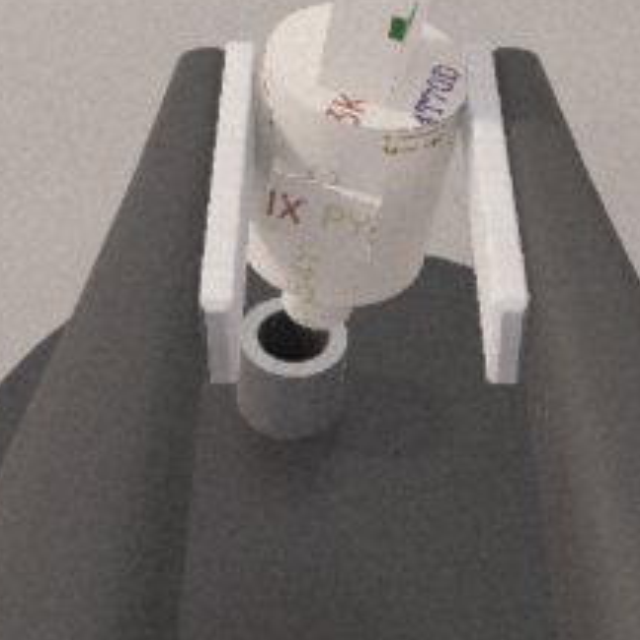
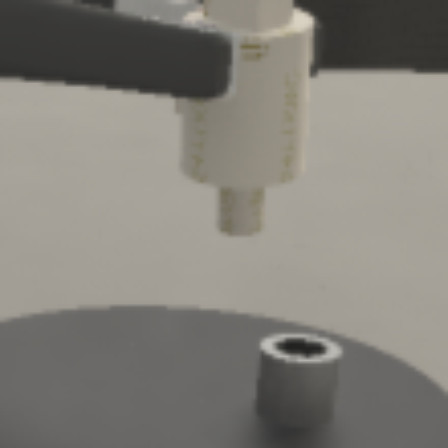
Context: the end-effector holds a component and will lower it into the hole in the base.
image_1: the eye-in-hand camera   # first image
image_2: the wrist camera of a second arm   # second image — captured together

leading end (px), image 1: [316, 304]
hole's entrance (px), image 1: [293, 335]
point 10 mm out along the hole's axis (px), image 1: [297, 266]
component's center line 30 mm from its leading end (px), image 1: [372, 48]
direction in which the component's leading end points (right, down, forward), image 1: [-0.16, 0.81, 0.57]
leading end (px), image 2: [240, 228]
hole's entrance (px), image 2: [301, 347]
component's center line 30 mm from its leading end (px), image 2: [248, 9]
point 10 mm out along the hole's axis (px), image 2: [308, 279]
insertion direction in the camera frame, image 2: [-0.03, 0.88, 0.48]
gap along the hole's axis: 16 mm
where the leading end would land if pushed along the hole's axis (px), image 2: [230, 334]
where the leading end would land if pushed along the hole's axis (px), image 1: [308, 414]
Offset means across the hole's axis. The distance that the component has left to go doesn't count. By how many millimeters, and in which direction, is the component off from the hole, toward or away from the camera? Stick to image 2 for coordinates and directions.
3 mm away from the camera
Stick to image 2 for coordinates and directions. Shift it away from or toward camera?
Toward
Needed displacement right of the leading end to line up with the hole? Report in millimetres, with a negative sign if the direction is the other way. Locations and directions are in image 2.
10
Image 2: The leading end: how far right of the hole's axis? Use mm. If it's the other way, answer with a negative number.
-10
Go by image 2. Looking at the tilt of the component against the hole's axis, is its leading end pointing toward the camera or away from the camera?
away
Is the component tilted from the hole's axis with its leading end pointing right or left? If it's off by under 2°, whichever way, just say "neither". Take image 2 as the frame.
right
